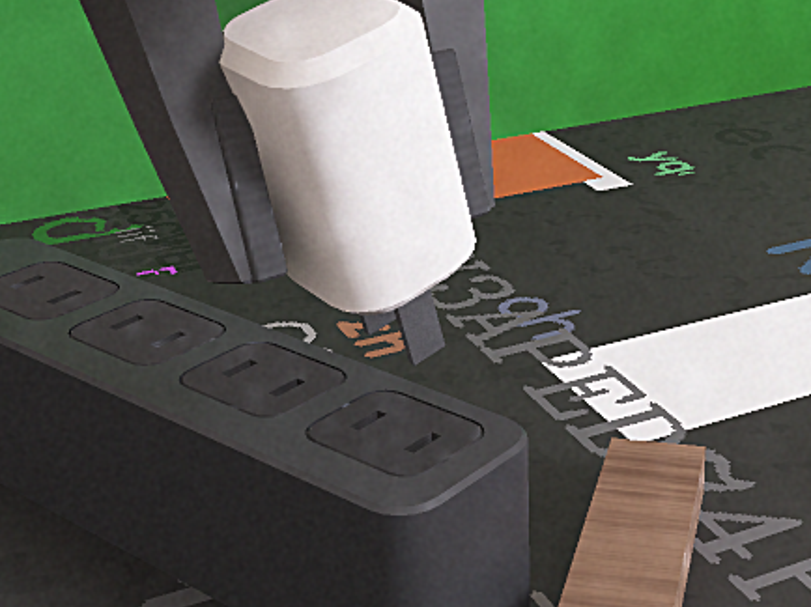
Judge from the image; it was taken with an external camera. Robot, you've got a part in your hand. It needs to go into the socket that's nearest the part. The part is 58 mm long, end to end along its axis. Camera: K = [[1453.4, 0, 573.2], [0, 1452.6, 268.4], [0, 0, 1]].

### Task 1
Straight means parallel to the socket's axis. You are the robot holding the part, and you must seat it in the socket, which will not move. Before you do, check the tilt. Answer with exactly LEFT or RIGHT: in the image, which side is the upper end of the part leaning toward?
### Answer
LEFT

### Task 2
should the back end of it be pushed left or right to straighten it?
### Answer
right

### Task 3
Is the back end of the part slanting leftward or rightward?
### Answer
It slants leftward.

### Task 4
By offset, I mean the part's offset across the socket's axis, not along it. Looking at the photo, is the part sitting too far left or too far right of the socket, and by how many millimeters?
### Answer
Too far right, 2.5 mm

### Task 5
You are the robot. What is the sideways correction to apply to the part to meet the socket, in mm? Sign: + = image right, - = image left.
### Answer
-2.5 mm

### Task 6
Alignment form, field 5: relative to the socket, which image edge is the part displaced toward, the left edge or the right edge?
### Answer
Right edge

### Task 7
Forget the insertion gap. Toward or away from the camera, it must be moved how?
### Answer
Away from the camera

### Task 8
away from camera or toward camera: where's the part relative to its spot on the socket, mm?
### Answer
toward camera, 5.7 mm

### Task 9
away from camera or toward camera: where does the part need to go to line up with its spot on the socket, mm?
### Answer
away from camera, 5.7 mm

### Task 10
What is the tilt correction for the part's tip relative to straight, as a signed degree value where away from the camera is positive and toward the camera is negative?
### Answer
-10°

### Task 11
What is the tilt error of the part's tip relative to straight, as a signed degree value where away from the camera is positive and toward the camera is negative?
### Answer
+10°

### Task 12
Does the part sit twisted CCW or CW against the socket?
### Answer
It sits twisted 13° CW.
